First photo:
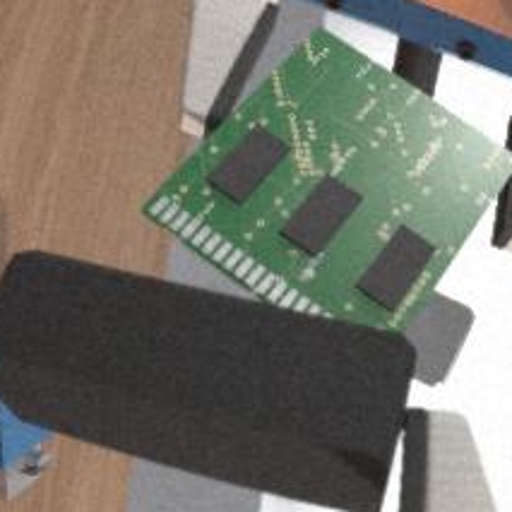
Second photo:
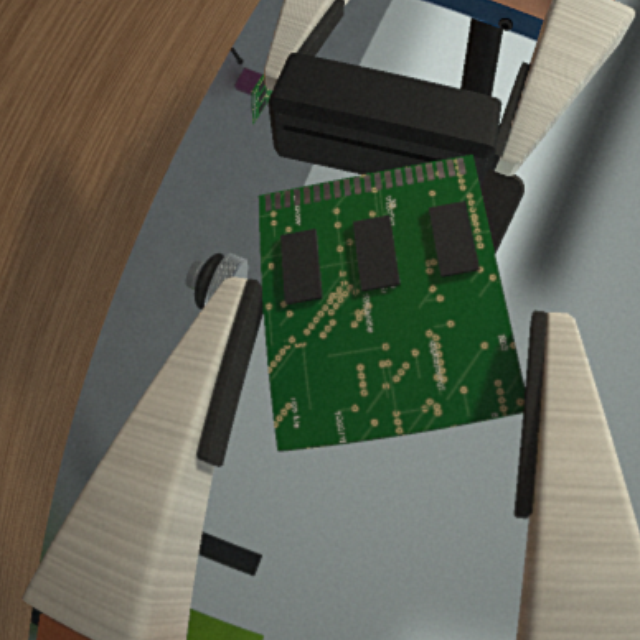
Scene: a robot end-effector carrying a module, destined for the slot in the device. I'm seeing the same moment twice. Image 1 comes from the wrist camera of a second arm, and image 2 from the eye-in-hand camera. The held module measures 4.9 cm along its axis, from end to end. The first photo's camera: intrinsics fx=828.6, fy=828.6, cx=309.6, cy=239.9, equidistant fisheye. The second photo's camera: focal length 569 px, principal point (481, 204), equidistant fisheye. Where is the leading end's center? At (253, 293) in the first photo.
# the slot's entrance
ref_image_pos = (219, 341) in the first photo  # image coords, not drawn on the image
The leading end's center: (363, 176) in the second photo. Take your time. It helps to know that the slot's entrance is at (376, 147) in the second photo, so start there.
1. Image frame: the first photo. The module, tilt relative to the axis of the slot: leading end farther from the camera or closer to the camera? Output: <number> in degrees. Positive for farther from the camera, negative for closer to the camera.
6
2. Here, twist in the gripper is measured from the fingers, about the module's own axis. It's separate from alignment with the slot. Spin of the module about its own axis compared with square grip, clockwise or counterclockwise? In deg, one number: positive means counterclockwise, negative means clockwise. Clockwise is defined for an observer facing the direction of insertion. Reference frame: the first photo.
-1
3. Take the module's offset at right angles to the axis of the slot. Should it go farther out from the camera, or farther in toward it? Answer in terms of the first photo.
Farther in toward the camera, 8.3 mm.
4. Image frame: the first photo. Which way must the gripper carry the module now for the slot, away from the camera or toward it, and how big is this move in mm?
Toward the camera, 8.3 mm.
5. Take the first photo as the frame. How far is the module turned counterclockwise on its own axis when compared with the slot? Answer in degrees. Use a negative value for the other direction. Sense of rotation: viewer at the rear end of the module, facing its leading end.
14
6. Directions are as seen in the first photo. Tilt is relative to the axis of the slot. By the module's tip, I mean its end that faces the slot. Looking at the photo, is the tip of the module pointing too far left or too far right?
It's pointing too far left.
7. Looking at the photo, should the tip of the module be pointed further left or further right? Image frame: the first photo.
It should be pointed further right.
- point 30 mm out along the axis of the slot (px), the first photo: (284, 169)
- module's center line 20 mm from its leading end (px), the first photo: (328, 201)
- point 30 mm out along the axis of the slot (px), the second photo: (343, 272)
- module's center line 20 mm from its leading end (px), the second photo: (375, 273)
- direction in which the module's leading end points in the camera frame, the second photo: [-0.20, -0.88, 0.43]
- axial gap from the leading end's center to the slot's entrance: 13.1 mm
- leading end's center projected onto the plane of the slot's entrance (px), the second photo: (378, 123)
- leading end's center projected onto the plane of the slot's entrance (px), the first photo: (225, 370)
